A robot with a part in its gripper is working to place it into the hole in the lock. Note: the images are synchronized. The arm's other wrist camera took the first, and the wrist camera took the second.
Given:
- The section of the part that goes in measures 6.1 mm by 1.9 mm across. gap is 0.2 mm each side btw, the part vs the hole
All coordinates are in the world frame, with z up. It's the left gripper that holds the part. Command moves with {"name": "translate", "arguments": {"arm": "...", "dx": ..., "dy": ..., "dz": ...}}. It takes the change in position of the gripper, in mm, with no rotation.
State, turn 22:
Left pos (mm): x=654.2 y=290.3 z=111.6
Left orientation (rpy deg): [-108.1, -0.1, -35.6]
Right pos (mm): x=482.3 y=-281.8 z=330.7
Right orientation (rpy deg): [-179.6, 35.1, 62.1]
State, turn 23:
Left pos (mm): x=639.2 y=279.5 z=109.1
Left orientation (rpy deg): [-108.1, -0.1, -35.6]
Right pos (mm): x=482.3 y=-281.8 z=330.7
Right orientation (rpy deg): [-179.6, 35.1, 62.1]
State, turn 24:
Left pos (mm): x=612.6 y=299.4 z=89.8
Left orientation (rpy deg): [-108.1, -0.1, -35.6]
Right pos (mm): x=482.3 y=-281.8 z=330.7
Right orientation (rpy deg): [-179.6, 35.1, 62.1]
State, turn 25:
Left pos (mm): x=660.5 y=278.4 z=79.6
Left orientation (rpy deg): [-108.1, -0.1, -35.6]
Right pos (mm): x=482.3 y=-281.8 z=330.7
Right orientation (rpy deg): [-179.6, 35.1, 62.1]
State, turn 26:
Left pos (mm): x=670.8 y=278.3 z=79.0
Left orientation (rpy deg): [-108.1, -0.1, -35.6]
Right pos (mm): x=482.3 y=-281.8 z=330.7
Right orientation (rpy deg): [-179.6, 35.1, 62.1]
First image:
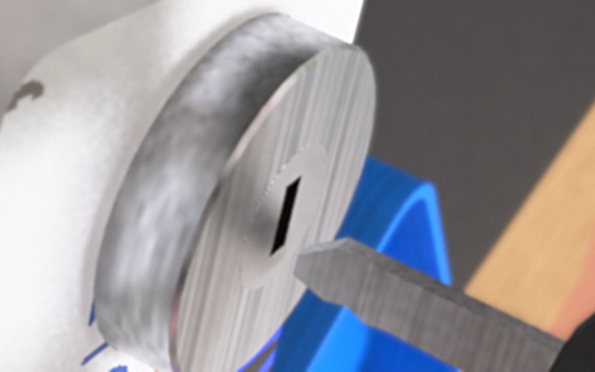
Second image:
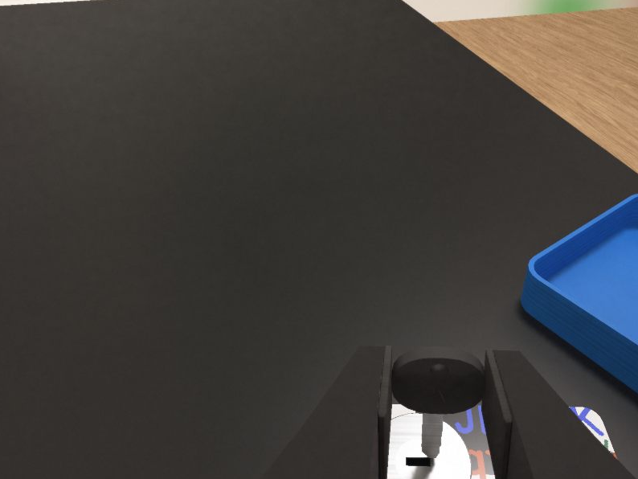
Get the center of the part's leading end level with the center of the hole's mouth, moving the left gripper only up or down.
{"name": "translate", "arguments": {"arm": "left", "dx": 0.0, "dy": 0.0, "dz": -1.7}}
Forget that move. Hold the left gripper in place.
{"name": "translate", "arguments": {"arm": "left", "dx": 0.0, "dy": 0.0, "dz": 0.0}}
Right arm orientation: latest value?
[-179.6, 35.1, 62.1]
